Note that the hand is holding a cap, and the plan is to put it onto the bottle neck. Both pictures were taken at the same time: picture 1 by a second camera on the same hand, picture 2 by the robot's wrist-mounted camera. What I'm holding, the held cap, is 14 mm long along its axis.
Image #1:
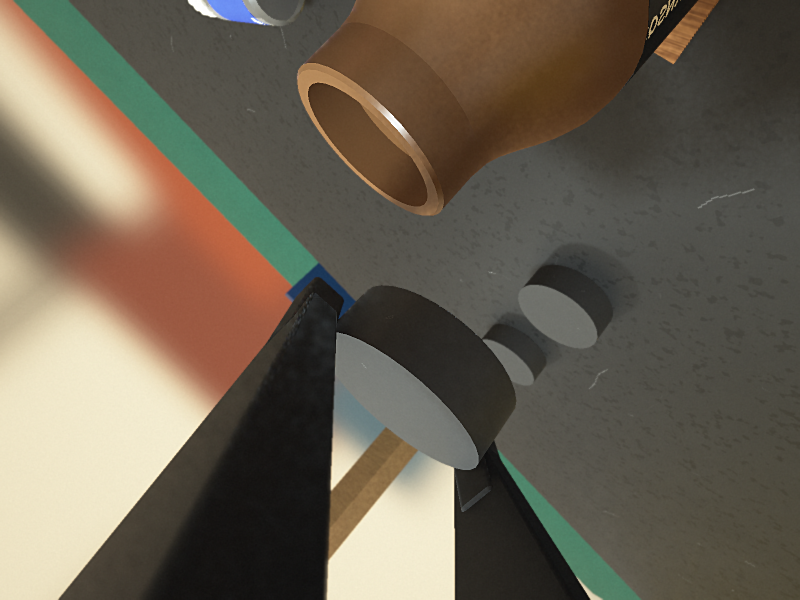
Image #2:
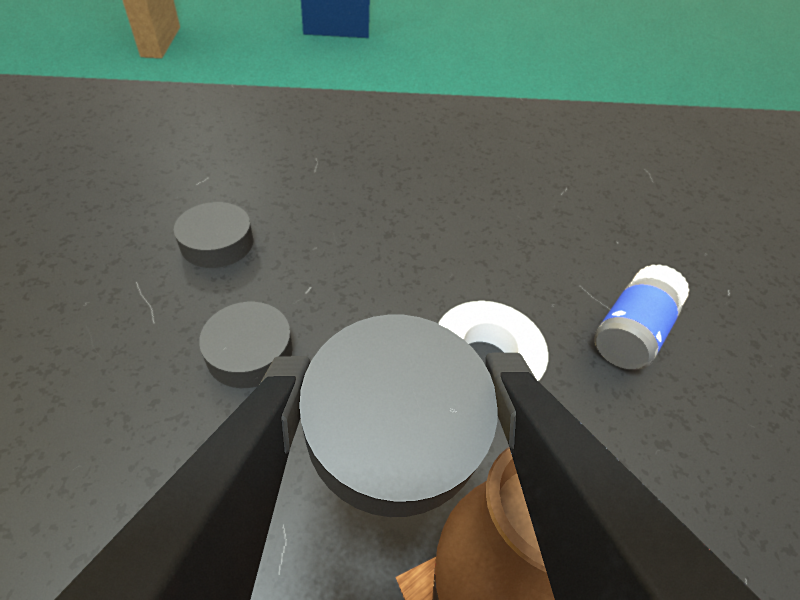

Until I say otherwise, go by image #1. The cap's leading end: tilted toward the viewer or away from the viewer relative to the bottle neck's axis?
away
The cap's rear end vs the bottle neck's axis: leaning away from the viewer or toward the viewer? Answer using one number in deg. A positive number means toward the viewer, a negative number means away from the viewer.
17
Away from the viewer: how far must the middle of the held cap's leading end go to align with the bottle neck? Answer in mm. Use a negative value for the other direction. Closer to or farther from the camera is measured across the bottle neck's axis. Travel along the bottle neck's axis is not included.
-16
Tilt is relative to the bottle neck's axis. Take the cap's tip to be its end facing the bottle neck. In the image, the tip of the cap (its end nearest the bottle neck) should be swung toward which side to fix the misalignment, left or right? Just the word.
left
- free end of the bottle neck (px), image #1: (367, 149)
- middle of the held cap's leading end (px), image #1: (434, 354)
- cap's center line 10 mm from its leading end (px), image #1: (407, 387)
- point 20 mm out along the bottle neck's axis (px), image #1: (297, 223)
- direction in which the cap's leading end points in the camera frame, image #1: [0.61, -0.66, 0.43]
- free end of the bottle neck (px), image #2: (562, 498)
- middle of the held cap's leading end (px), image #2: (395, 422)
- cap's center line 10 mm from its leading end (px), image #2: (398, 405)
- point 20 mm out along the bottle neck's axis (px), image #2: (580, 450)
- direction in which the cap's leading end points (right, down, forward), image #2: [-0.08, 0.57, 0.82]
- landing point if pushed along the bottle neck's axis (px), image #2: (396, 469)
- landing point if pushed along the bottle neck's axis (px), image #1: (488, 289)
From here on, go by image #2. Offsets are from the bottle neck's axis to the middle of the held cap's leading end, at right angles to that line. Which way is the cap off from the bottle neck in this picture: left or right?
left
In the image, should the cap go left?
No
